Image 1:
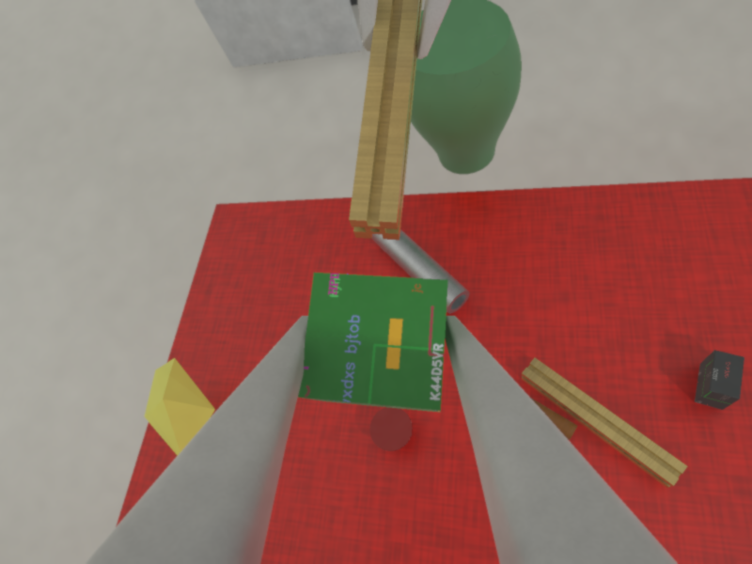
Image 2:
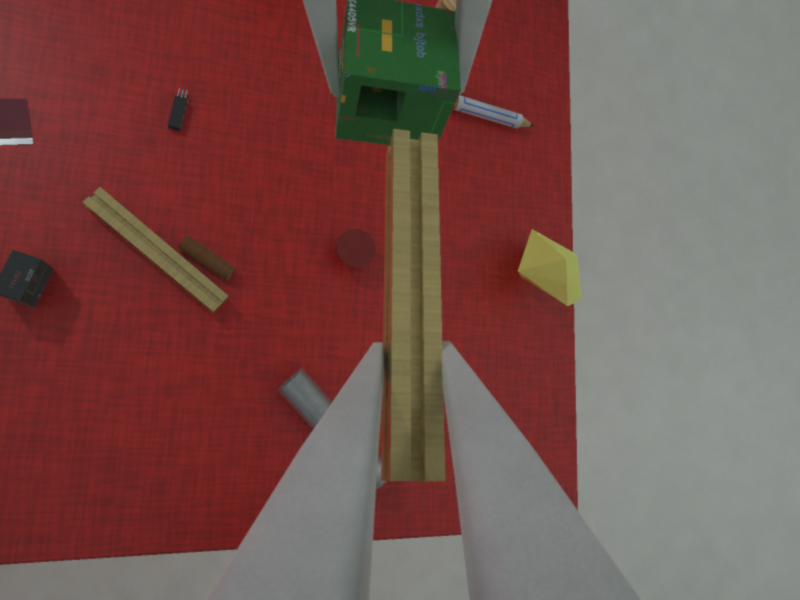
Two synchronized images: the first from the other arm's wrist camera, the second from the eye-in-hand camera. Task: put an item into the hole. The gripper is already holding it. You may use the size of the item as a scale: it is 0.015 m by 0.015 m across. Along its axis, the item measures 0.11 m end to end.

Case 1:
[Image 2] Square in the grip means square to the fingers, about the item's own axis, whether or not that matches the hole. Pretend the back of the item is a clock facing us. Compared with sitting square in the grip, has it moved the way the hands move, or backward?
It has moved the way the hands move, 13°.

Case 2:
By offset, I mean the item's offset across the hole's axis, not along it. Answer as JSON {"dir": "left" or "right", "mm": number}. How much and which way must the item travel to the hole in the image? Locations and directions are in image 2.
{"dir": "left", "mm": 11}

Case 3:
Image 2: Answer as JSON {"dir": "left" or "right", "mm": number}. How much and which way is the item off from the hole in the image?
{"dir": "right", "mm": 11}
